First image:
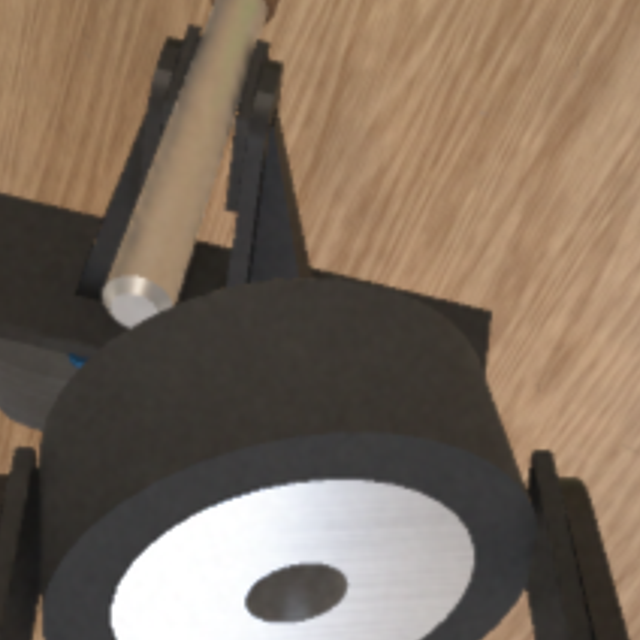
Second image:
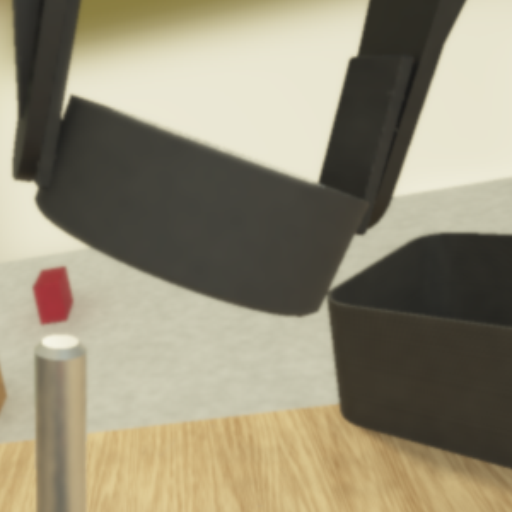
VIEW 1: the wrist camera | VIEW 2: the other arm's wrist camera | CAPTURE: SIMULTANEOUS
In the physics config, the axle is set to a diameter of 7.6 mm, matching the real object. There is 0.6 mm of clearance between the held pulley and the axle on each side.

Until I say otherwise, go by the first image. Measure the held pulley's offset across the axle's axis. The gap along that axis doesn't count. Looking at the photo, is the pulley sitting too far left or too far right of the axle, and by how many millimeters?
Too far right, 16 mm

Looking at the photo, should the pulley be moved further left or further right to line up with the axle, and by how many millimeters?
Further left, 16 mm

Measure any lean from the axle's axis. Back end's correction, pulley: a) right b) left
b

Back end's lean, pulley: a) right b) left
a

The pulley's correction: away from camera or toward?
Away from the camera.
